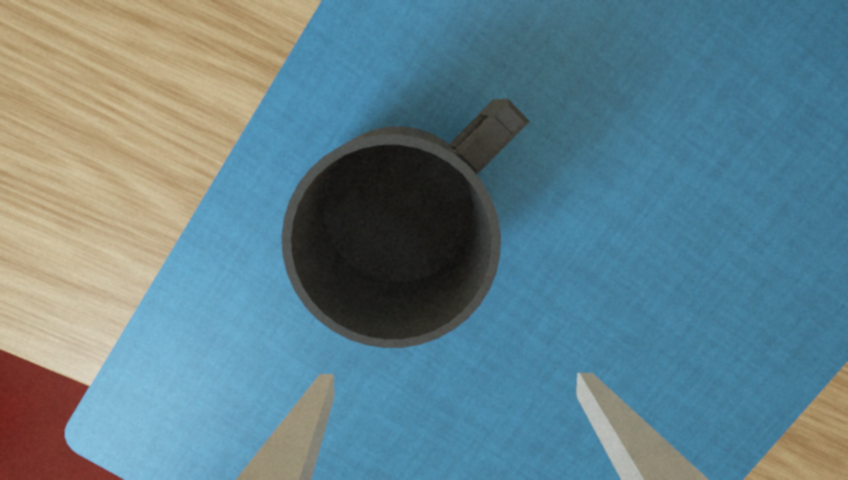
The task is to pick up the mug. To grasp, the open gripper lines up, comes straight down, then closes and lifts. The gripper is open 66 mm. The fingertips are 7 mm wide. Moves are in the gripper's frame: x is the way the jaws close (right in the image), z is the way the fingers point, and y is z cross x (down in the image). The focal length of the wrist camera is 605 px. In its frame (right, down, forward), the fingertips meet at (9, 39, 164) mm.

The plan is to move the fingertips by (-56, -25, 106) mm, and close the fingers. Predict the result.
It's held firmly, and lifts cleanly.

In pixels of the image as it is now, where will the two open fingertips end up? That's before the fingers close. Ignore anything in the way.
(235, 220) and (388, 220)

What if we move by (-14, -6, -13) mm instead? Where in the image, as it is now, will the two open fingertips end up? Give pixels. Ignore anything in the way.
(271, 386) and (537, 385)

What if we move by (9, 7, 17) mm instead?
(372, 380) and (591, 379)
